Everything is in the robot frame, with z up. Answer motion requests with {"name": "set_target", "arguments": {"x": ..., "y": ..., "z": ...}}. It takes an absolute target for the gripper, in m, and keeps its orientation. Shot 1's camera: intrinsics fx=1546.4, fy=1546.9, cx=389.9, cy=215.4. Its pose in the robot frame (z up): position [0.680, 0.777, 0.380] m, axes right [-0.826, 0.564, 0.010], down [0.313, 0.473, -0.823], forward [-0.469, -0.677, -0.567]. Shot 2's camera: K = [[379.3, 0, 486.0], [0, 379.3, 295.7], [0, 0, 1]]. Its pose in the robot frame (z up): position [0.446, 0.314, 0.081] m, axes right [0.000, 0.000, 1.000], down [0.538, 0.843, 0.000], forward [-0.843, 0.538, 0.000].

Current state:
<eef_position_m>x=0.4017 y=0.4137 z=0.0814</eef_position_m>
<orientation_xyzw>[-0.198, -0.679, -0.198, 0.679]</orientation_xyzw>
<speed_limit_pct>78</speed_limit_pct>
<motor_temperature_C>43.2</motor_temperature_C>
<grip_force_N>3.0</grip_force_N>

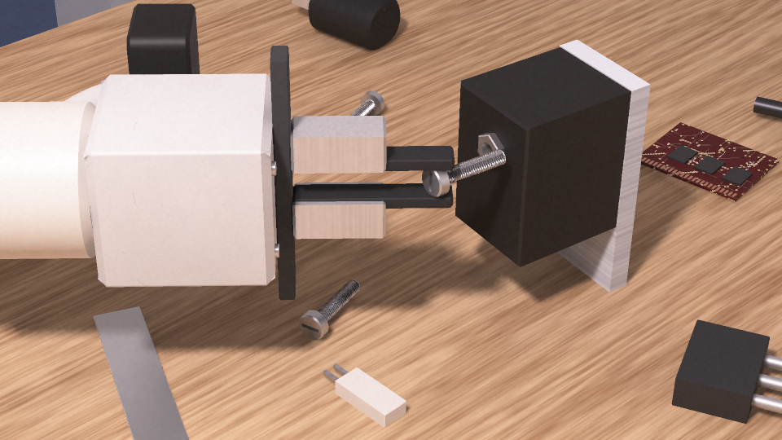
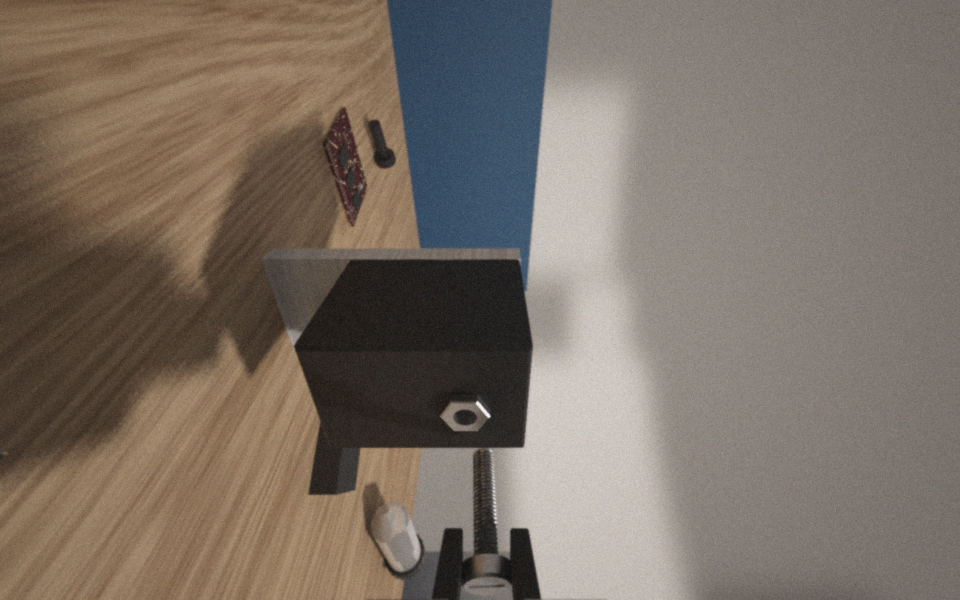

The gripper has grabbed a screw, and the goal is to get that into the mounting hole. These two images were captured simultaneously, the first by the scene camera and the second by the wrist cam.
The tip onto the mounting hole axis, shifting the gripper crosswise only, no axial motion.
{"name": "set_target", "arguments": {"x": 0.4017, "y": 0.4019, "z": 0.0764}}
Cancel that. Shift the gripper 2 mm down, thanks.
{"name": "set_target", "arguments": {"x": 0.4017, "y": 0.4137, "z": 0.0794}}
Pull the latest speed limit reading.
78%
